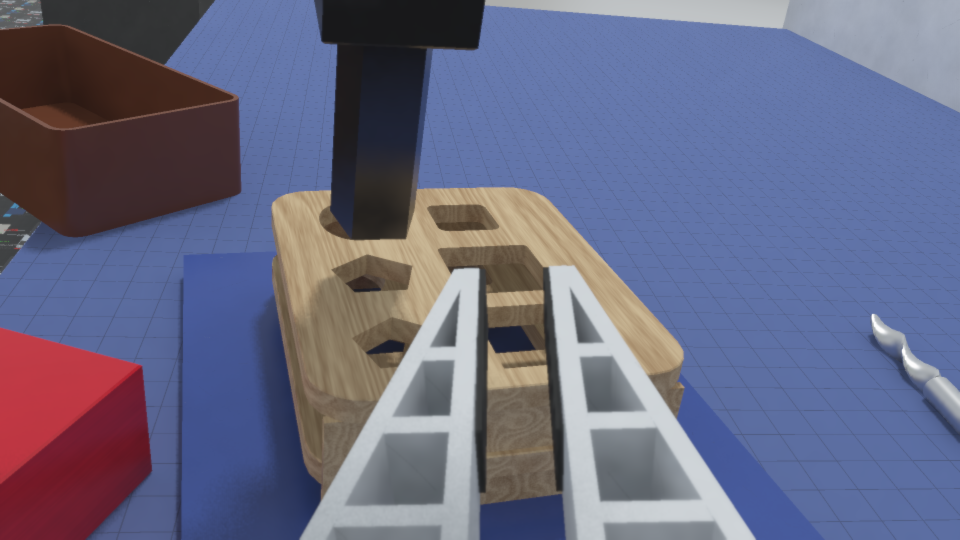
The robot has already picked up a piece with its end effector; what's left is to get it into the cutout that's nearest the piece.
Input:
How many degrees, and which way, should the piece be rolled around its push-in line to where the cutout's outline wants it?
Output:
3° counterclockwise.

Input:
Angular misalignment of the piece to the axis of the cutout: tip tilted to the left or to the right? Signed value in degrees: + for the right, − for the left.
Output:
-2

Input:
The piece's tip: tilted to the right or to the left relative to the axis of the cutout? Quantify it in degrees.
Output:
2° left

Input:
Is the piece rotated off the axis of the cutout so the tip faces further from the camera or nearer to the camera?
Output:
further

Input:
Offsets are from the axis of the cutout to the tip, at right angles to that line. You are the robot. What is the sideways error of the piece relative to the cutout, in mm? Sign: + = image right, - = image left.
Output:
-1 mm

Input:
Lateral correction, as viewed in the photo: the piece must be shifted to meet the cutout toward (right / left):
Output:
Right

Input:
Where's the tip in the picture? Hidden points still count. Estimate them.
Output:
(374, 218)

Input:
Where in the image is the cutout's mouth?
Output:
(374, 273)

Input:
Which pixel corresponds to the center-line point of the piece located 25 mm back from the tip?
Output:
(379, 151)

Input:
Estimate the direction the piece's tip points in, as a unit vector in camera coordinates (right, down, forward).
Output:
[-0.14, 0.79, 0.60]

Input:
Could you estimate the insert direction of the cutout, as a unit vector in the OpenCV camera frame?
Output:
[-0.10, 0.89, 0.45]

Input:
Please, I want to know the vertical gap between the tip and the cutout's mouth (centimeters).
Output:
2.0

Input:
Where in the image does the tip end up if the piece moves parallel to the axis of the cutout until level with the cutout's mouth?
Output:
(371, 274)

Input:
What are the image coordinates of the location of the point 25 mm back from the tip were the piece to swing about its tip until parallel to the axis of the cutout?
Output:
(378, 145)
